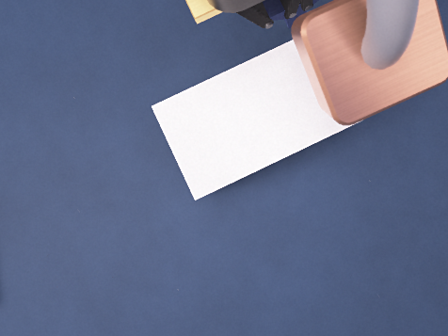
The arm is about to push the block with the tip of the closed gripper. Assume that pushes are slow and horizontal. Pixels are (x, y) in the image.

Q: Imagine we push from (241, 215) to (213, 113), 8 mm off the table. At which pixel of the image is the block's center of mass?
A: (260, 116)

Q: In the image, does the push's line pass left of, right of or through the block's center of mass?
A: Left of it

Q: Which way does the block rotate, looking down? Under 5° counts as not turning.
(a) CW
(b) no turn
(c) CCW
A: a
